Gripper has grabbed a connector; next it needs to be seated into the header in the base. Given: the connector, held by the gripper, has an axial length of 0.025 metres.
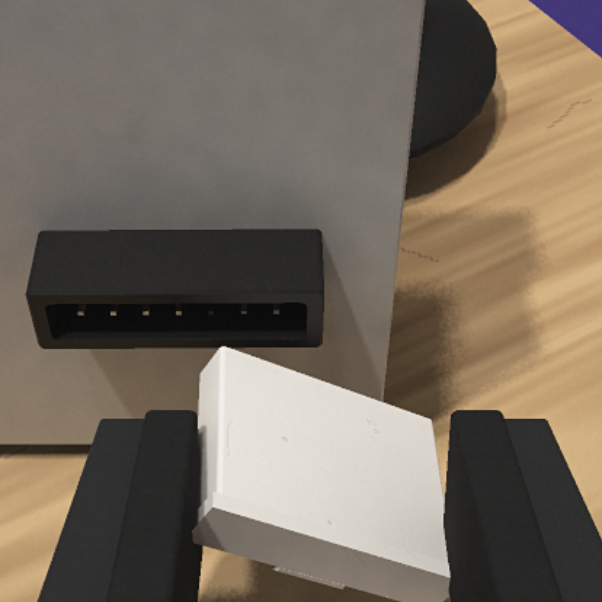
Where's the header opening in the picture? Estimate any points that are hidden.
[177, 322]
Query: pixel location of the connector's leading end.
[318, 397]
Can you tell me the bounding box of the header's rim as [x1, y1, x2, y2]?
[43, 302, 307, 340]
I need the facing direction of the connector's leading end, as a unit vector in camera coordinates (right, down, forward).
[-0.03, -0.65, 0.76]
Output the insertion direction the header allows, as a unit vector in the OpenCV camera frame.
[-0.01, -0.71, 0.70]
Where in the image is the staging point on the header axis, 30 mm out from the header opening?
[160, 537]
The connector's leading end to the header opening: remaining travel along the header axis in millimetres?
3.7 mm
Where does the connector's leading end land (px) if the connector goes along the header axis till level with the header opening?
[318, 374]
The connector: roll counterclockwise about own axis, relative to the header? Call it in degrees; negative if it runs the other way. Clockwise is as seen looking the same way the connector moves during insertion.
-29
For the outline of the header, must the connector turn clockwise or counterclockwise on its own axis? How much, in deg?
counterclockwise, 29 deg
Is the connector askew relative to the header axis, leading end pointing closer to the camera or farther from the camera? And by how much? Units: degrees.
farther, 4 deg
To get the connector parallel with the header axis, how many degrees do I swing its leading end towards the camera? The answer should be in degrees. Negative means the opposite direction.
4
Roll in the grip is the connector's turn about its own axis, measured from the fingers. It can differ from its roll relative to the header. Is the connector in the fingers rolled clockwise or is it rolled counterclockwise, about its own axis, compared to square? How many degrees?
clockwise, 29 deg
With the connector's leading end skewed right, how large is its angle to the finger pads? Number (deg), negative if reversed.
-1
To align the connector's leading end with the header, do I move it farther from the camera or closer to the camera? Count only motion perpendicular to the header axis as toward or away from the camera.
closer
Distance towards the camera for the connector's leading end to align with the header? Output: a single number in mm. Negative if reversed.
10.7
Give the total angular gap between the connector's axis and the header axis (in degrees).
5 deg
